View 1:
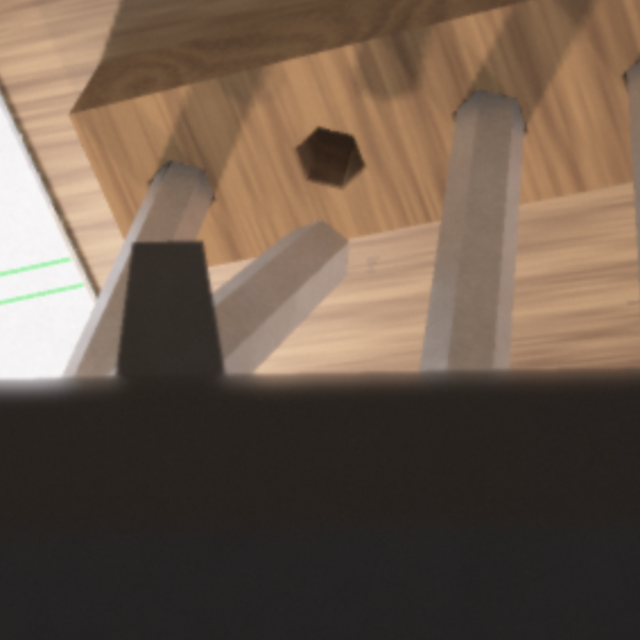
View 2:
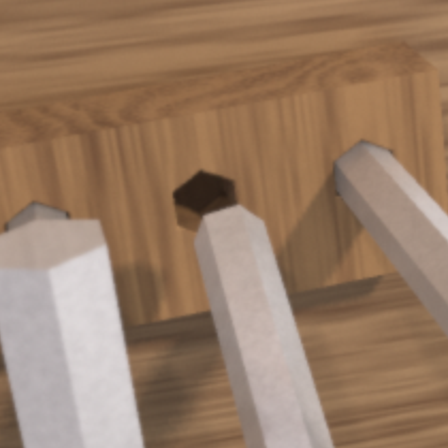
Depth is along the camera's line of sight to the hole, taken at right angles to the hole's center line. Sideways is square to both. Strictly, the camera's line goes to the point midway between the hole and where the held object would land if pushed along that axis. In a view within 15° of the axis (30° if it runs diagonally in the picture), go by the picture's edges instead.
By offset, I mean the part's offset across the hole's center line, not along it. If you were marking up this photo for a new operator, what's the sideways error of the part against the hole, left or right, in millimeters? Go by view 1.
Right, 1.3 mm

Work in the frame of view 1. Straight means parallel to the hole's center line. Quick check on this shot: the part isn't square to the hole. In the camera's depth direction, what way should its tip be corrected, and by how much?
Toward the camera, 19°

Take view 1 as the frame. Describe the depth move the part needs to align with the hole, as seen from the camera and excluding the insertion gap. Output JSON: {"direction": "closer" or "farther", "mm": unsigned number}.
{"direction": "closer", "mm": 2.1}

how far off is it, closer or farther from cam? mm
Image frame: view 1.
farther, 2.1 mm

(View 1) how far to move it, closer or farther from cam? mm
closer, 2.1 mm

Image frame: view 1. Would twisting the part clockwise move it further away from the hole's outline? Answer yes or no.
Yes

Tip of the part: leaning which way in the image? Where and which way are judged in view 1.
Right

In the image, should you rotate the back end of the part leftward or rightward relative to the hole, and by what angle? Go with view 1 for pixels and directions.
Rightward, 10°

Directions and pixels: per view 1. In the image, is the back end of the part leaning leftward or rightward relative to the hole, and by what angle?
Leftward, 10°
